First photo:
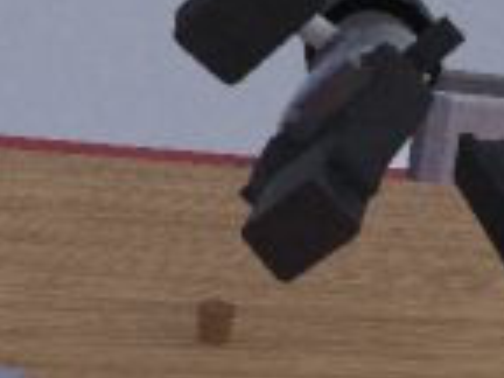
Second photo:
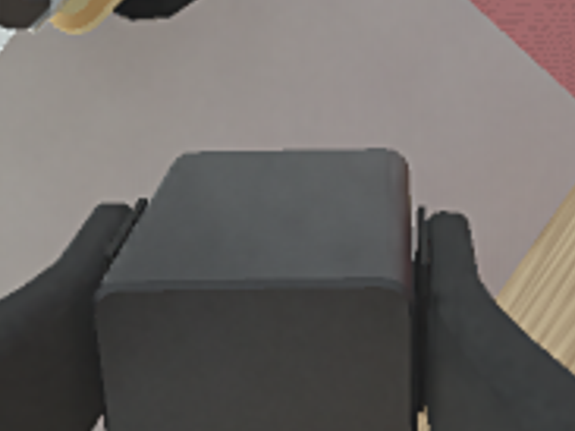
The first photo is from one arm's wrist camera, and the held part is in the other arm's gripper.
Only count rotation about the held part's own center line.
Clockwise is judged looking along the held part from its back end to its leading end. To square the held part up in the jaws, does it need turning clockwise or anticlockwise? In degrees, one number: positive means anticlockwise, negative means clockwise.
-2.7

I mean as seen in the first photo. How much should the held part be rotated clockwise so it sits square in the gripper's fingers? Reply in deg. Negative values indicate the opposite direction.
-2.7

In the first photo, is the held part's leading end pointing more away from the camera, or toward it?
Toward
